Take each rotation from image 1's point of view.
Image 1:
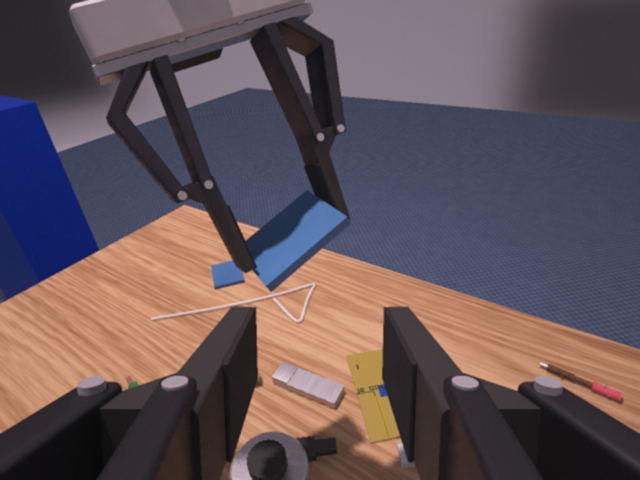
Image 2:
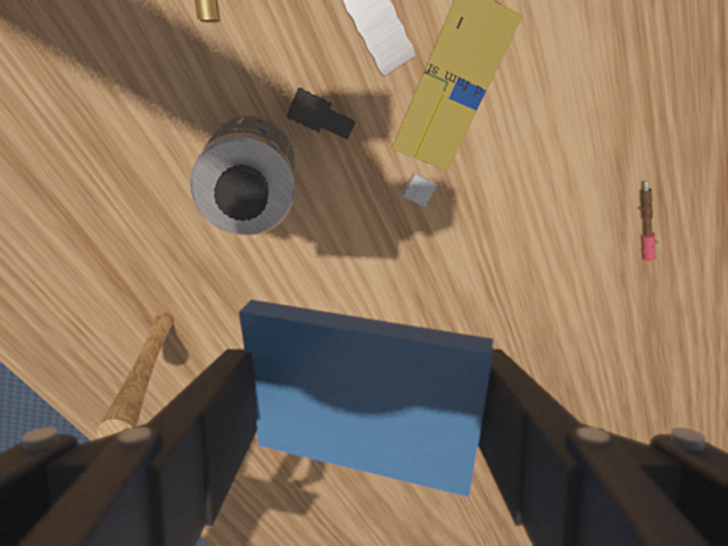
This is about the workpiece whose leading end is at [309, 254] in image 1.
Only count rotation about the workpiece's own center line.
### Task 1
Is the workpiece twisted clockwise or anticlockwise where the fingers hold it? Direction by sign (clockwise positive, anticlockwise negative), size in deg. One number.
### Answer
-16.2
